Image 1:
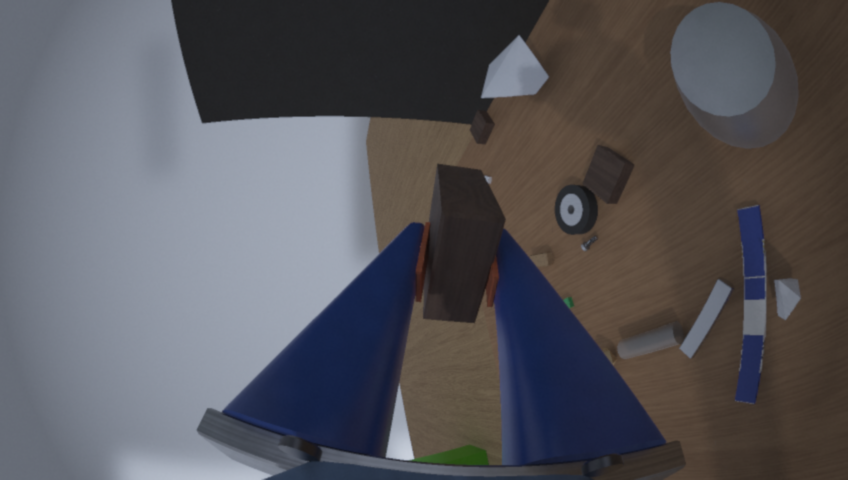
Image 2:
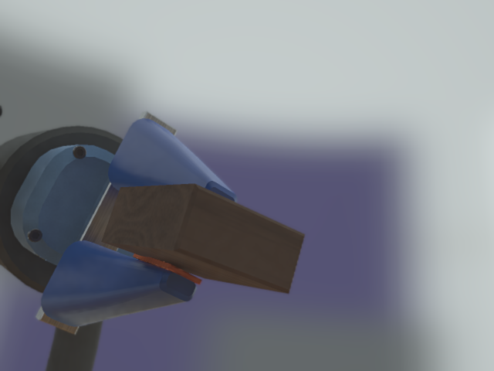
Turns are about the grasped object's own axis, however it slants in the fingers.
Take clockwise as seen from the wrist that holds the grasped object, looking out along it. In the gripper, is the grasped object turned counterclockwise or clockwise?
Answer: Clockwise
